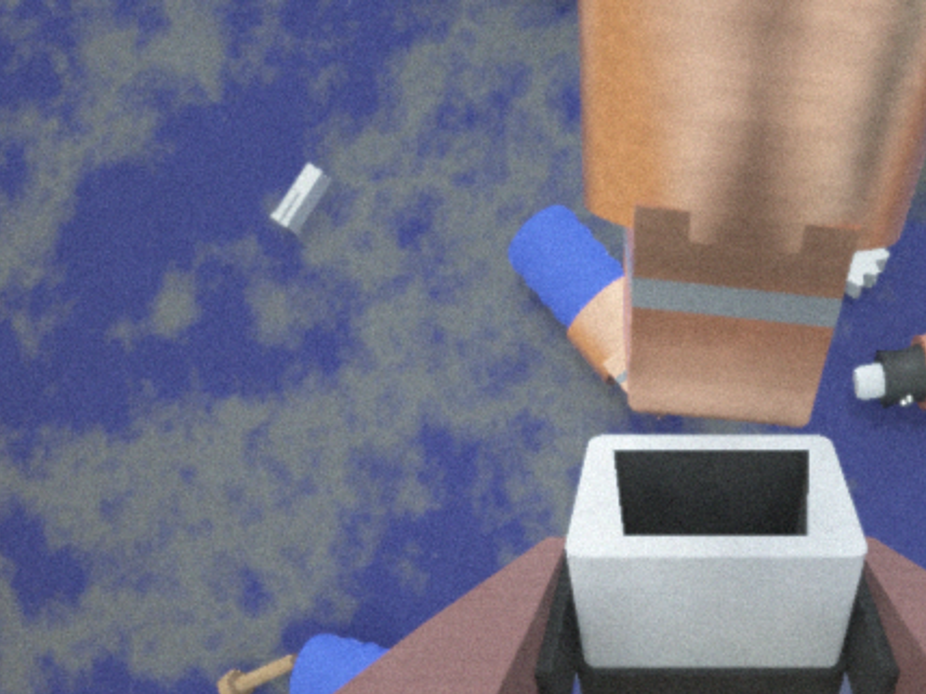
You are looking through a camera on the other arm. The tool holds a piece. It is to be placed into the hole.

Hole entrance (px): (712, 488)
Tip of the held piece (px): (718, 381)
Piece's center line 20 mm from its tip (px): (738, 240)
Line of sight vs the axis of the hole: 53°
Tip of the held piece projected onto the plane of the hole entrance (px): (715, 464)
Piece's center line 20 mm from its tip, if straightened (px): (723, 235)
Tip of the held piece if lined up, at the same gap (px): (715, 404)

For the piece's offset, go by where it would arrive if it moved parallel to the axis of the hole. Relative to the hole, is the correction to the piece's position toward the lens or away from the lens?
Toward the lens

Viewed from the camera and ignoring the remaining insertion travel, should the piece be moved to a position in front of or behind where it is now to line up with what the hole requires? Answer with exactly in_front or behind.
in_front

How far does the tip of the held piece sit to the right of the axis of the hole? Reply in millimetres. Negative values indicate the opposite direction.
0.2

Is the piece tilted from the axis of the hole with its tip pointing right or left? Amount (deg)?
5° left

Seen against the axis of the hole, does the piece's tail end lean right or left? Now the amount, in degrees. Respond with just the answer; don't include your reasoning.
5° right

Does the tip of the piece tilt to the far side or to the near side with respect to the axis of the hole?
Far side

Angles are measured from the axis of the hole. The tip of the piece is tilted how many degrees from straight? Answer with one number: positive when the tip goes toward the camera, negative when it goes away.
-4°
